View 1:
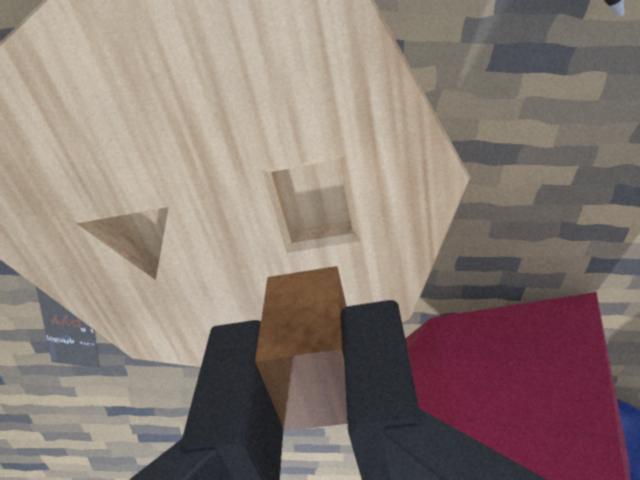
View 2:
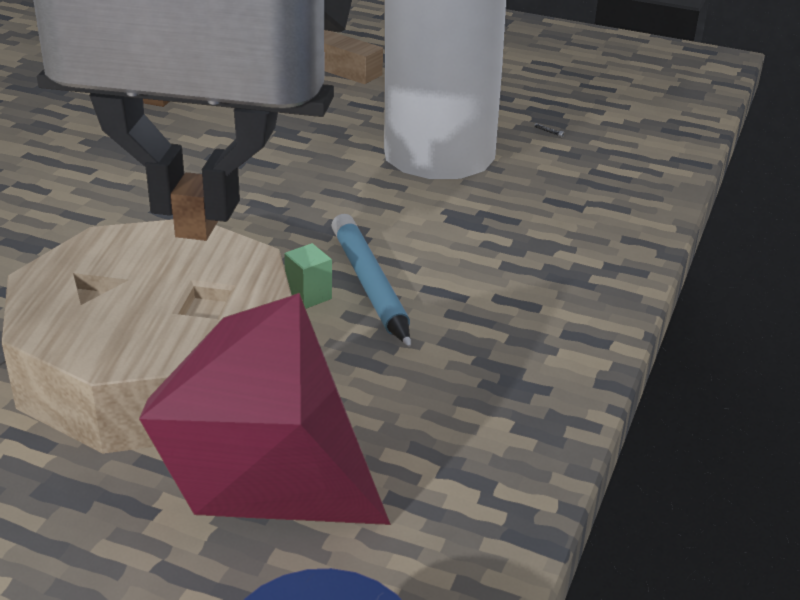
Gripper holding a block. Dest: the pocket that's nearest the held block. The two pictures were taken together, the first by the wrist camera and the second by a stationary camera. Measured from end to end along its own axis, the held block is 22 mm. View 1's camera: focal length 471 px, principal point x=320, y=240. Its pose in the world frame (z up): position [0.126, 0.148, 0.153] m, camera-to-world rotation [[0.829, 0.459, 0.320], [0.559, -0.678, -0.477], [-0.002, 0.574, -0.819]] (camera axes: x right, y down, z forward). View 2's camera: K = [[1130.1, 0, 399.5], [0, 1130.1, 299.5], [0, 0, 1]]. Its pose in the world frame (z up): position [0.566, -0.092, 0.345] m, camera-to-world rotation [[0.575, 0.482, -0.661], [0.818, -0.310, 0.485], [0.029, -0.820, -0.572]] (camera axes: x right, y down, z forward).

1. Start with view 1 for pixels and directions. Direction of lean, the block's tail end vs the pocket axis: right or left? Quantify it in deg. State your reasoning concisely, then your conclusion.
Leading end at x=312, y=307
20 mm back along its center line: x=311, y=384
If it were straight, that would be at x=310, y=384
The difference has a component of 0.2 px right
At about 5.58 px/mm, that's 0.2 / 5.58 = 0.0 mm
Its tail end leans asin(0.0 / 20) = 0° that way
Answer: 0 degrees

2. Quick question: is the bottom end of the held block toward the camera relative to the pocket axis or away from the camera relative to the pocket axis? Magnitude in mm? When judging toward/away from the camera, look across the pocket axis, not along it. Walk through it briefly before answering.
View 1: leading end at x=312, y=307, pocket at x=313, y=207
View 2: leading end at x=197, y=227, pocket at x=204, y=299
Let g be the gap along the axis, d the offset away from view 1's camera, and s the offset to the right in view 1
s ≈ 0.2 mm
In view 1 it looks 21.4 mm out along the axis: 0.52 g + 0.86 d = 21.4
In view 2 it looks 32.3 mm out along the axis: 0.82 g - 0.48 d - 0.31 s = 32.3
Solving: g = 39.9 mm, d = 0.8 mm
Answer: away, 0.8 mm

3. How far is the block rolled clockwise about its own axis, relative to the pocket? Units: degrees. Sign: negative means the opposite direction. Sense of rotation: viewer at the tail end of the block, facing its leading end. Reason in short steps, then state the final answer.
Across its leading end, its midline runs from x=279, y=312 to x=345, y=302
Matched to the pocket, that would run from x=279, y=312 to x=345, y=302
So it's rolled about 0°
Answer: 0
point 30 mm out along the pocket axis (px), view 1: x=312, y=274
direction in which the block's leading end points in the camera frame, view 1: [0.00, -0.57, 0.82]
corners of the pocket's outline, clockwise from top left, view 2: x=193, y=282, x=231, y=287, x=216, y=316, x=176, y=311
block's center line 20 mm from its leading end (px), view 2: x=194, y=188
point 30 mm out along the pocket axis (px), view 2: x=200, y=245
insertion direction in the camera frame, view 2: [-0.03, 0.82, 0.57]
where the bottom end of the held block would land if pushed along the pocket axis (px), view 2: x=204, y=300
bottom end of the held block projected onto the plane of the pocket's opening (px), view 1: x=314, y=210
